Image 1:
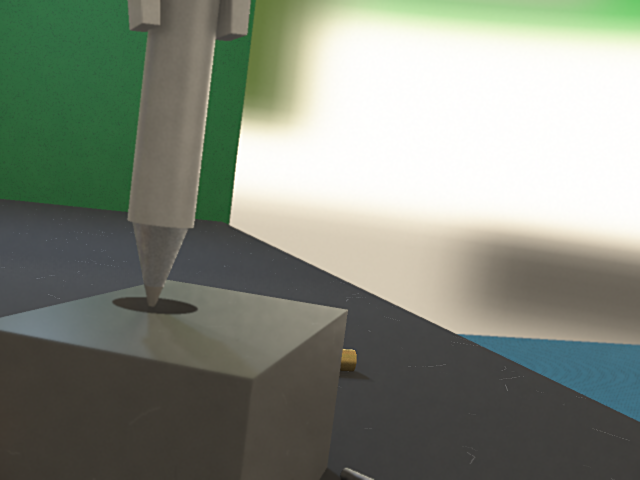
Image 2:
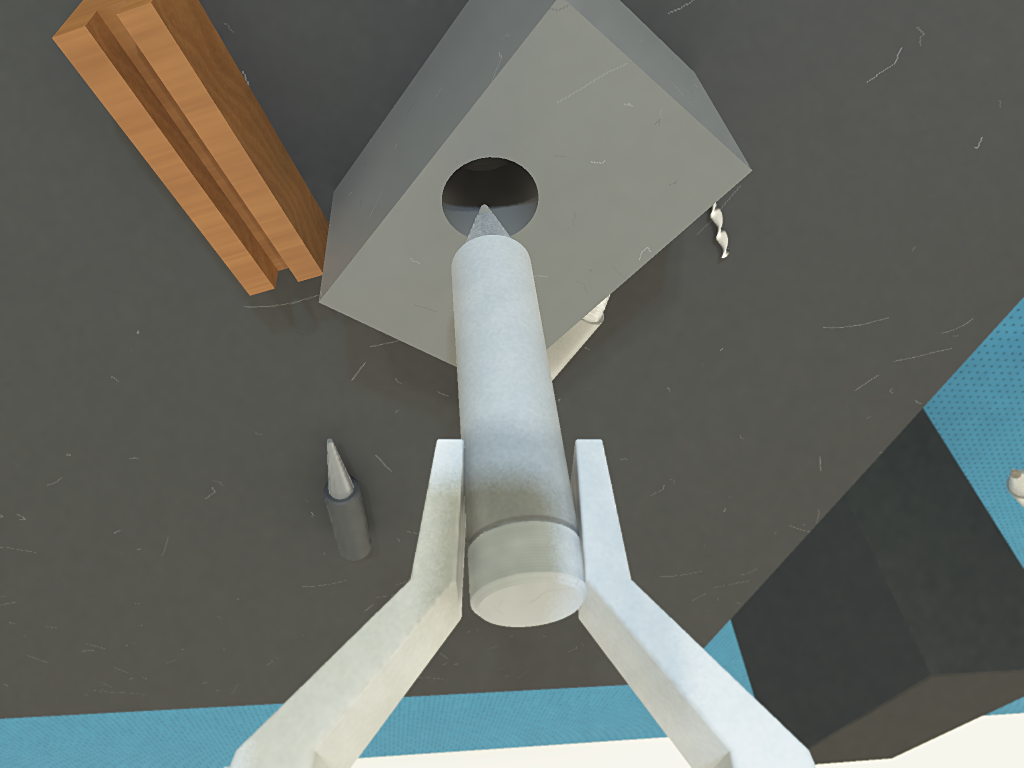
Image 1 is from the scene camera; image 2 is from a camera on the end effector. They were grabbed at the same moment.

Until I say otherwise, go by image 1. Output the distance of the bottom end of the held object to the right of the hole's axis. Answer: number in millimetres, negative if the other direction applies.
-1
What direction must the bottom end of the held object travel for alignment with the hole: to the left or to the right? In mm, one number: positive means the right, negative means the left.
1
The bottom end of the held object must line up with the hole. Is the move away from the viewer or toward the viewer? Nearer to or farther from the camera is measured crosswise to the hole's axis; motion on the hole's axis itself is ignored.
away
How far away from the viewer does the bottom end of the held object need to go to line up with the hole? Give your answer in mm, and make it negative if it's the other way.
2
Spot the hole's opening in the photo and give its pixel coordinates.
(155, 305)
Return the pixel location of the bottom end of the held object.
(151, 305)
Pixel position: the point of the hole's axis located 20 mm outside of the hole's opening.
(163, 231)
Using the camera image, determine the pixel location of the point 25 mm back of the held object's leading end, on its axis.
(162, 212)
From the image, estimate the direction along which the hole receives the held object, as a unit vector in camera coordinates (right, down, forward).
[-0.13, 0.99, 0.08]
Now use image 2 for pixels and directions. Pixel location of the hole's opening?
(490, 201)
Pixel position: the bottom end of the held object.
(484, 207)
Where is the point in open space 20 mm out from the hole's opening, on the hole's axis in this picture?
(497, 254)
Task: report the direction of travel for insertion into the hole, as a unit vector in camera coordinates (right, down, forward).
[-0.09, -0.75, 0.65]
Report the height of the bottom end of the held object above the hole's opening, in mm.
0
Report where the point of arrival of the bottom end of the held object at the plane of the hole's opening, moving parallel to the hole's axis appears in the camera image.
(484, 207)
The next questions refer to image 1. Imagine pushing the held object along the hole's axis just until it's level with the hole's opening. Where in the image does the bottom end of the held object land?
(151, 306)
